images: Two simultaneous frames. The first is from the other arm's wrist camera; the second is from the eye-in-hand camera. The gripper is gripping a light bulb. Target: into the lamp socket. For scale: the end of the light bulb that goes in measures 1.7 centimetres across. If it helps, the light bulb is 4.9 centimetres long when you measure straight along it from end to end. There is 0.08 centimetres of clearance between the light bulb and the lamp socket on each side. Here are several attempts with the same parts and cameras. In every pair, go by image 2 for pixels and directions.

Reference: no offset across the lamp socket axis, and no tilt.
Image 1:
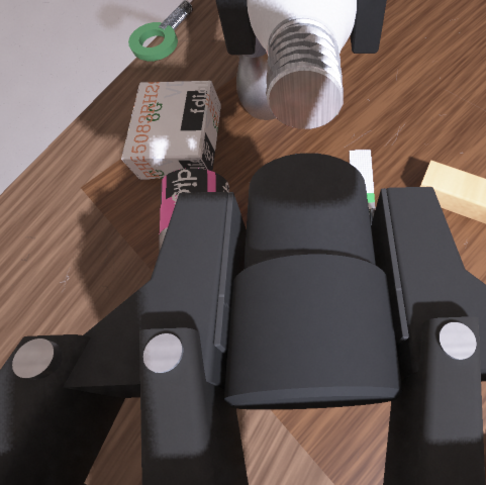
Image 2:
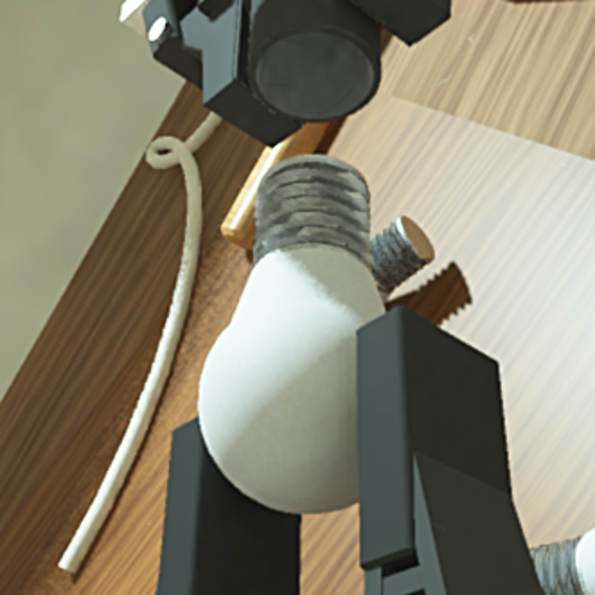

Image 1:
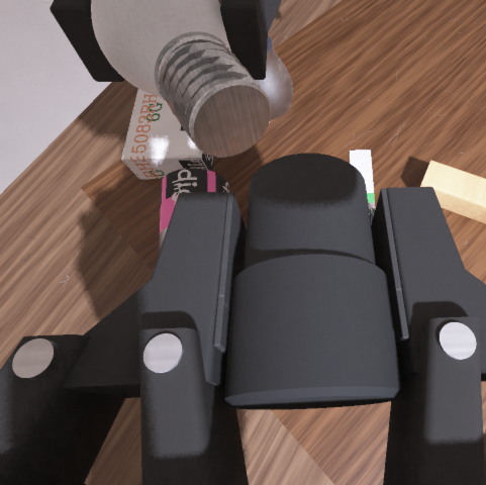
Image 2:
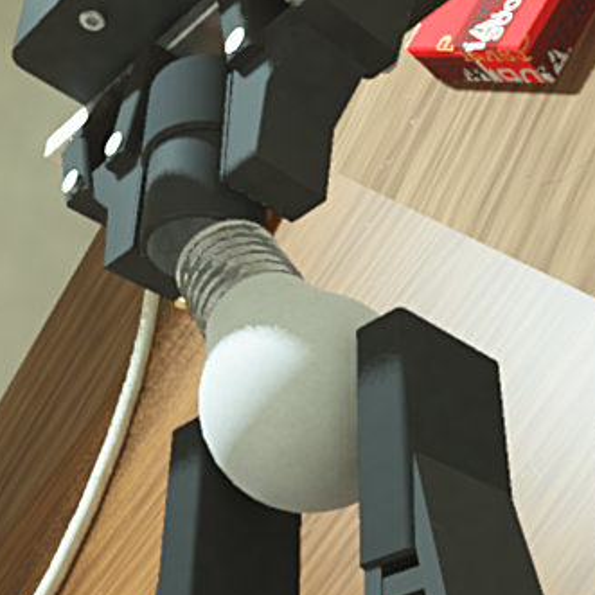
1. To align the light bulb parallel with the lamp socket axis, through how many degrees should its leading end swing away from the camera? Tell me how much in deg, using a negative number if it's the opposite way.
-24.6

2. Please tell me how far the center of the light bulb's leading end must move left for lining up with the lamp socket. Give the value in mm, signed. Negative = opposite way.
+4.2
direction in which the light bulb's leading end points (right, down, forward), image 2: [-0.38, -0.51, 0.77]

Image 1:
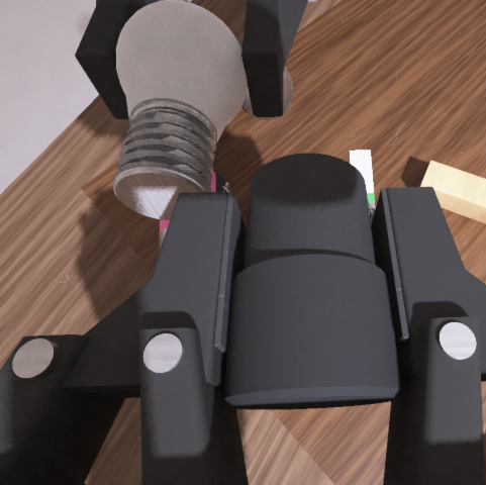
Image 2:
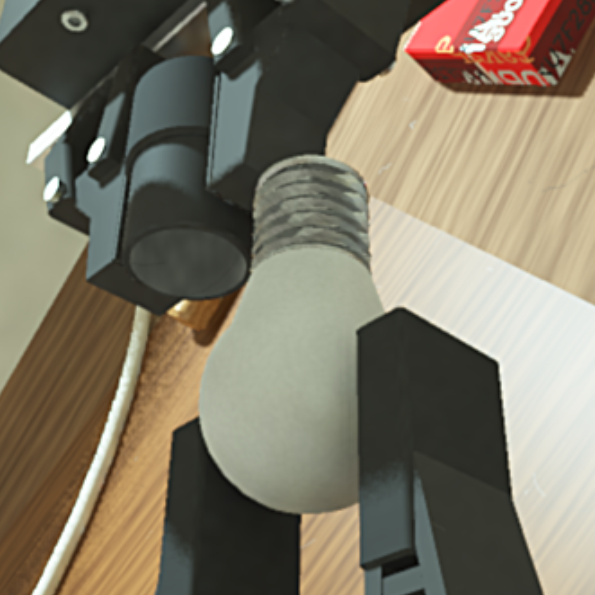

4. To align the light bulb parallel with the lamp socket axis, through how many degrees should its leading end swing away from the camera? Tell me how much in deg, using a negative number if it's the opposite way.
-0.4

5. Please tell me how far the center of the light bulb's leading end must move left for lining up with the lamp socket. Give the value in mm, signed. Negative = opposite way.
+18.2
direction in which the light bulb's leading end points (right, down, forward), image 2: [-0.01, -0.82, 0.57]
